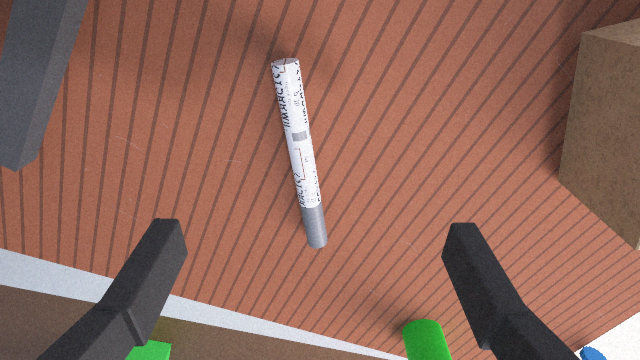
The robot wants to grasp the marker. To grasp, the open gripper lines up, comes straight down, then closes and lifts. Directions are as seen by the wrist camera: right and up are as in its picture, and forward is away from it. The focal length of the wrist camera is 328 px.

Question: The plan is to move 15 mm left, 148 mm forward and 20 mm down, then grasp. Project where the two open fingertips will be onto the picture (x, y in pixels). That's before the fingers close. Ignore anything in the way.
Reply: [243, 229] and [355, 231]

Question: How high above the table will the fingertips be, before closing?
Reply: 6 mm

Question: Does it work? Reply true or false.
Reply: true

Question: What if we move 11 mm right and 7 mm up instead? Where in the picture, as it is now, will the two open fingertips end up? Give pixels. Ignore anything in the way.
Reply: [215, 216] and [476, 219]

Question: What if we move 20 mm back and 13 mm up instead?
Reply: [154, 204] and [472, 208]

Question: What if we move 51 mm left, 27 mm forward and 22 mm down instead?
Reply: [91, 278] and [302, 280]

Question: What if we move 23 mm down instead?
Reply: [184, 305] and [445, 308]

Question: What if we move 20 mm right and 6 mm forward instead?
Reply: [246, 234] and [494, 237]

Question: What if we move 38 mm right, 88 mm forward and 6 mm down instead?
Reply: [307, 221] and [452, 223]
